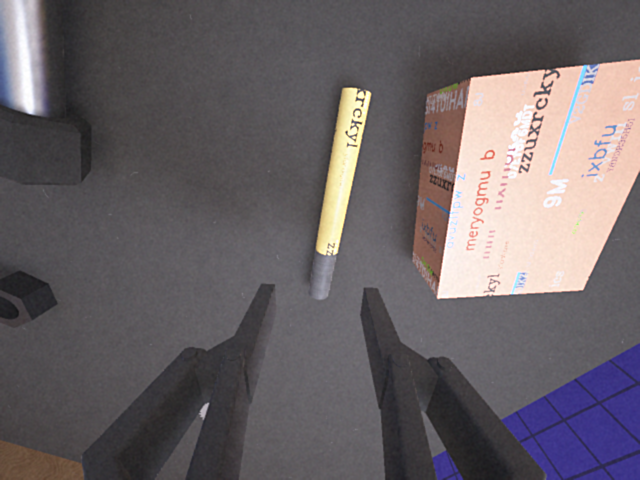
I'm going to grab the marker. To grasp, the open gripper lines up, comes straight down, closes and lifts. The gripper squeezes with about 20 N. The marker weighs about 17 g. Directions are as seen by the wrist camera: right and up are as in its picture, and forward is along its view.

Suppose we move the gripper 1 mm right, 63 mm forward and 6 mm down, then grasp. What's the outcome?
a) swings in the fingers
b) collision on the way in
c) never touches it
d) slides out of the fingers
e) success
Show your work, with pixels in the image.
Open fingertips: (292, 286) and (349, 288)
Their height above the table: 6 mm
Way in: clear.
The fingers overlap it by 10 mm from their tips.
Width at the pads: 17 mm
Once gripped, the pads press on it head-on.
Weight: about 17 g
Center of mass: (333, 211), 64 mm horizontally from the middle of where it's gripped
The pads can hold that.
Answer: e

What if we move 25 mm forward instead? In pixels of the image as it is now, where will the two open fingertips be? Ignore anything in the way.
(283, 288) and (354, 291)

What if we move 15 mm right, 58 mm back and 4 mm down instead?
(290, 363) and (452, 369)

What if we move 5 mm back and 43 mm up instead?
(274, 216) and (363, 220)
